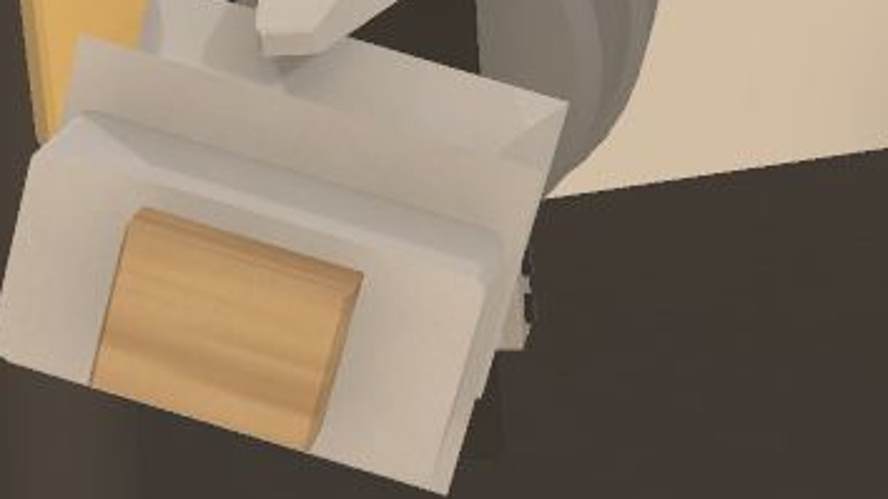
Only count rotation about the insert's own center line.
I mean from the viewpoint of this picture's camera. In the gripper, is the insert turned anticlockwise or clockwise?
clockwise
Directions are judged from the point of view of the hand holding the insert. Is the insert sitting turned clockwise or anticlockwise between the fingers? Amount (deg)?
19° anticlockwise
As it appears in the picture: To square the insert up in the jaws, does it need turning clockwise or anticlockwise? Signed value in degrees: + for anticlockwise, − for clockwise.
19
